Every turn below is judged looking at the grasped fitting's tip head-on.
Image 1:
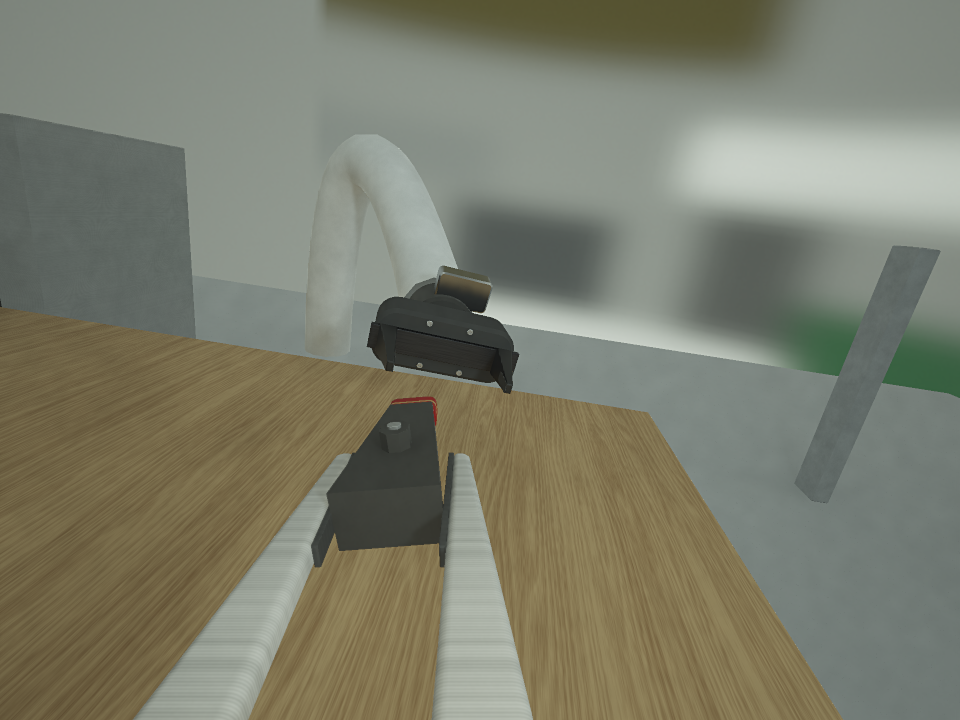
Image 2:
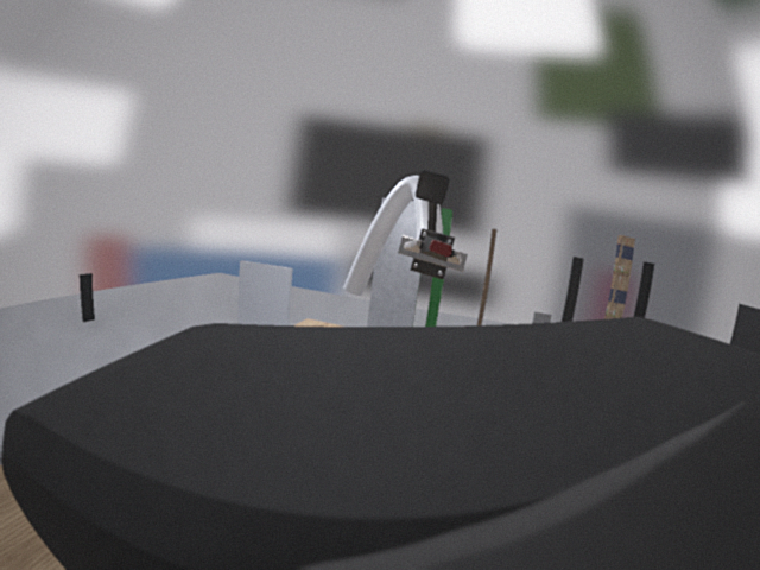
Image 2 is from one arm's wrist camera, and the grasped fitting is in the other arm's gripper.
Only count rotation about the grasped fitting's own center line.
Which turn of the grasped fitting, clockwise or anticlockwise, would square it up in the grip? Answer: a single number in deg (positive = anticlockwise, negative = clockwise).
+4
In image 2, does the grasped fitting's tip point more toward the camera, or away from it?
toward
